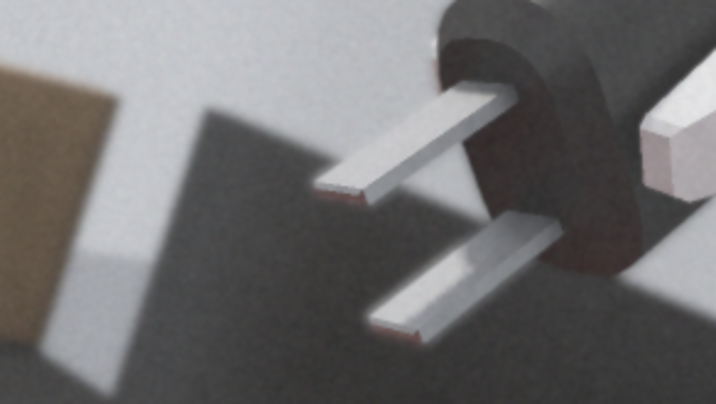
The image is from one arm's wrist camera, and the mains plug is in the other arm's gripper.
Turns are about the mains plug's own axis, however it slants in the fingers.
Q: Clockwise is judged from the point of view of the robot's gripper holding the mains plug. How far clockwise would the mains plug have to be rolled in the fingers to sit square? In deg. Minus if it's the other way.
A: -12.8
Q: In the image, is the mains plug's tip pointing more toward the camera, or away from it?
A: Toward
